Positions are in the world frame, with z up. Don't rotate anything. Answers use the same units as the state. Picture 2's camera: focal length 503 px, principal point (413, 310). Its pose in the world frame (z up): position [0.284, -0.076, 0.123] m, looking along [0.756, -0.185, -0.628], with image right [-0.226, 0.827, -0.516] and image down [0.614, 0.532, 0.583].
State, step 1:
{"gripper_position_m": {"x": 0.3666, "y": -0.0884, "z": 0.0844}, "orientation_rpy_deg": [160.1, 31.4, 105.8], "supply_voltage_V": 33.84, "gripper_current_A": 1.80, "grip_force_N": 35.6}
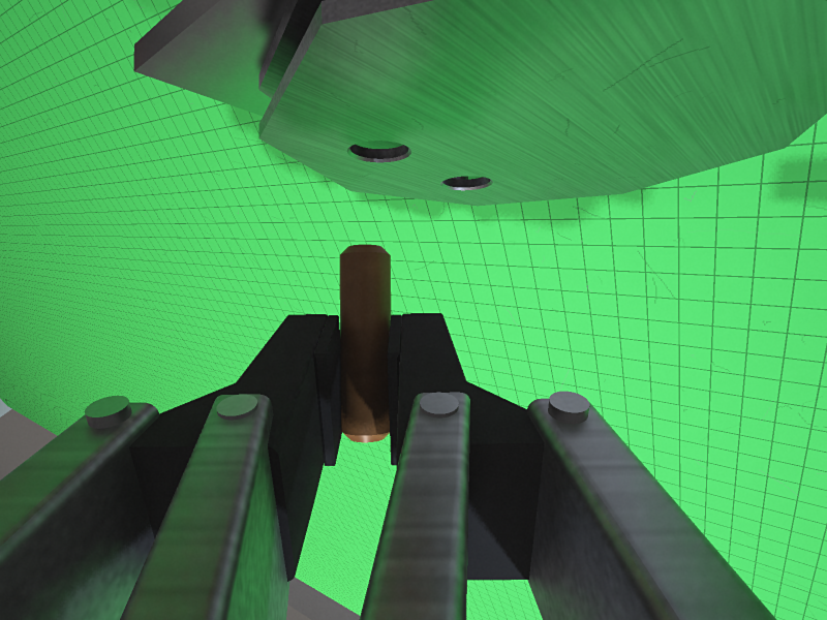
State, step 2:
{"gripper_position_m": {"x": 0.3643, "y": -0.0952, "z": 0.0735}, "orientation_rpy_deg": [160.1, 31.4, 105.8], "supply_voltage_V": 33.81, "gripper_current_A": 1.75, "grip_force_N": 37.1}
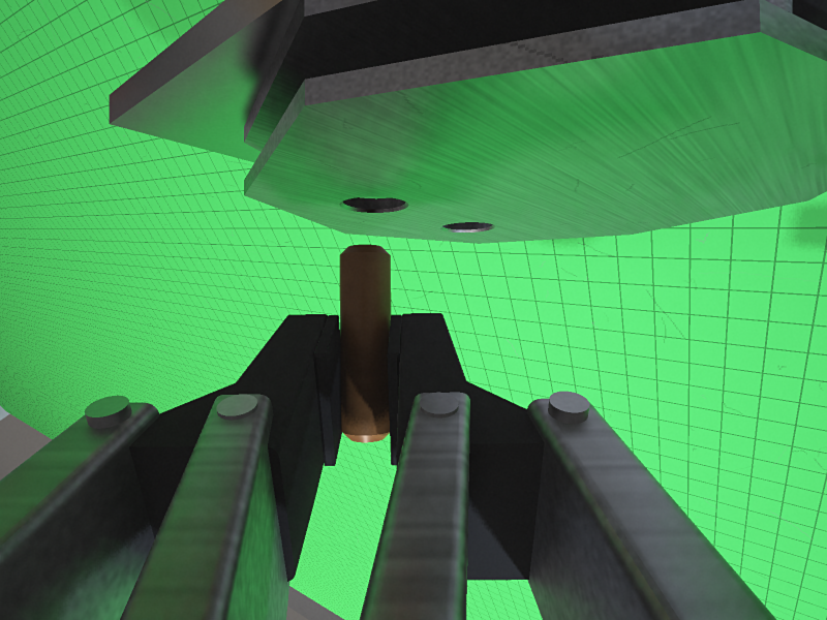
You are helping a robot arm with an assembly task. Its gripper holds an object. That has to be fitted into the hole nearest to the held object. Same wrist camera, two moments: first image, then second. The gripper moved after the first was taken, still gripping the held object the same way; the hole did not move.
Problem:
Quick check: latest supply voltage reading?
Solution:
33.81 V
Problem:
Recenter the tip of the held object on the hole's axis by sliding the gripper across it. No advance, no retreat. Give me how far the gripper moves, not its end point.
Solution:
{"x": -0.0038, "y": 0.0025, "z": 0.0015}
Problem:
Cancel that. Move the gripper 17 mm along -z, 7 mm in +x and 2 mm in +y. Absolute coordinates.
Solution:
{"x": 0.3713, "y": -0.0932, "z": 0.0565}
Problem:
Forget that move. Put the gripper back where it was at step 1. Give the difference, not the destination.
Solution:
{"x": 0.0023, "y": 0.0068, "z": 0.0109}
